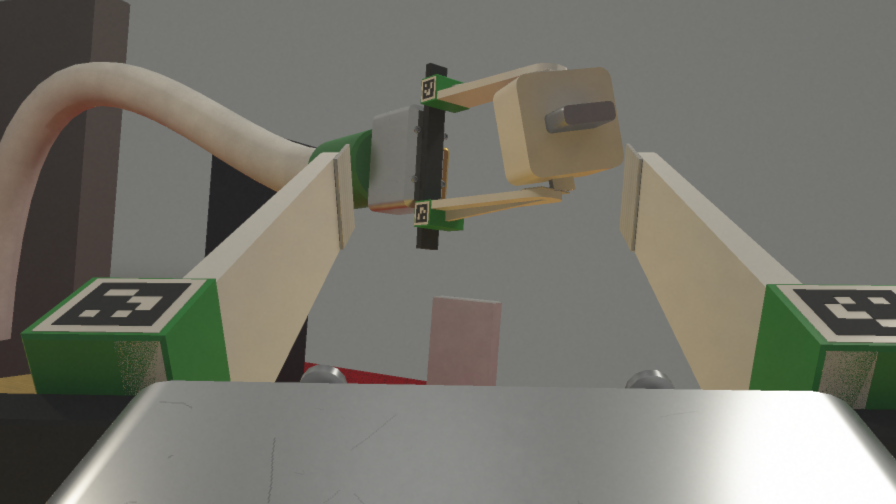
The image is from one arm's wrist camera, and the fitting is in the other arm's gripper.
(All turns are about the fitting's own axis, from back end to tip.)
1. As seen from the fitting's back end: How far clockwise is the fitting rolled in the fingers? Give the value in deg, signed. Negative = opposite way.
+13
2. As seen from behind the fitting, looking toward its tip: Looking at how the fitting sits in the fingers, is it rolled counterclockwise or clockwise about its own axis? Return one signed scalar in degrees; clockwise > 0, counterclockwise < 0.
+13
